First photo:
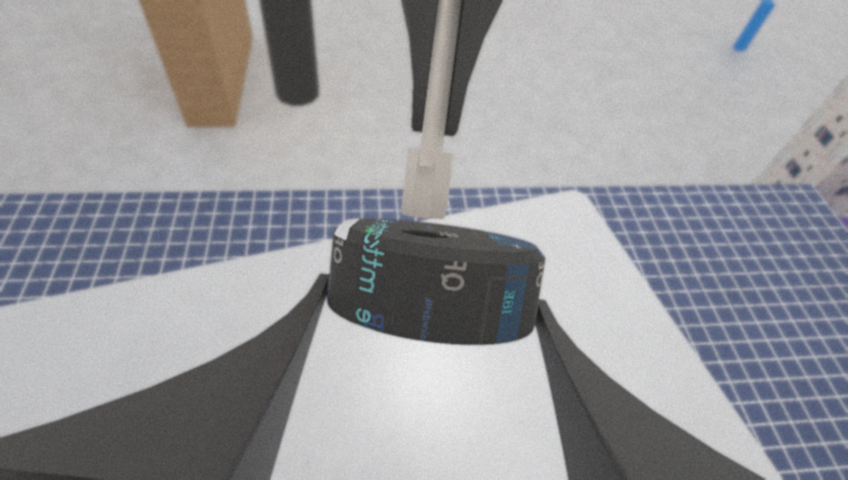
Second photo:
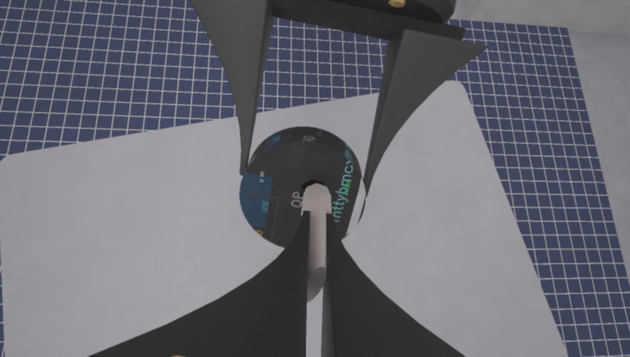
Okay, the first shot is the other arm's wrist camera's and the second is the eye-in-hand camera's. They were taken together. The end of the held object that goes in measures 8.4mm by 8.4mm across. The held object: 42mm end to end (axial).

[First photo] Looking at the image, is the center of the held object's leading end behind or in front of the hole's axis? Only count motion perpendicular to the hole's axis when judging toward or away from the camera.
in front
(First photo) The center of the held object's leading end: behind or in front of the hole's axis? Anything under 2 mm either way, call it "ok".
ok
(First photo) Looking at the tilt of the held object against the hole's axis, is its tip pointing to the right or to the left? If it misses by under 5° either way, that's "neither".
neither
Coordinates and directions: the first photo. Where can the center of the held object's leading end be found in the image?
(423, 216)
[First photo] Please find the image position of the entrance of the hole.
(424, 233)
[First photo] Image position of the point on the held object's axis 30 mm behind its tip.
(443, 56)
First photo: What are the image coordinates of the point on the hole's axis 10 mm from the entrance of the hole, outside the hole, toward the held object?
(431, 183)
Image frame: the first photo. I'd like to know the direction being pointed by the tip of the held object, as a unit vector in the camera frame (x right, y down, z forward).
[-0.12, 0.98, 0.15]
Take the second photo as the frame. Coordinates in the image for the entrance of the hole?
(314, 192)
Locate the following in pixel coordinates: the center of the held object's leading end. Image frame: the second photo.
(316, 194)
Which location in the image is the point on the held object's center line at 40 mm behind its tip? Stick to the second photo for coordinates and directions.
(314, 280)
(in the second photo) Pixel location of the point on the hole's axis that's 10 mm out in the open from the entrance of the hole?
(313, 208)
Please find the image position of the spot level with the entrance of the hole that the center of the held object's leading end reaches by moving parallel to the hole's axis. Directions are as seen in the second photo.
(317, 189)
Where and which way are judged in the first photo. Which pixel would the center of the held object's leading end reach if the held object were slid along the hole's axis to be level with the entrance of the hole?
(421, 234)
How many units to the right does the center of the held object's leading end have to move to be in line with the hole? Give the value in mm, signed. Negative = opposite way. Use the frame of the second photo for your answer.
-1.0
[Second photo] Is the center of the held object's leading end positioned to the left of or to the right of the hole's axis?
right
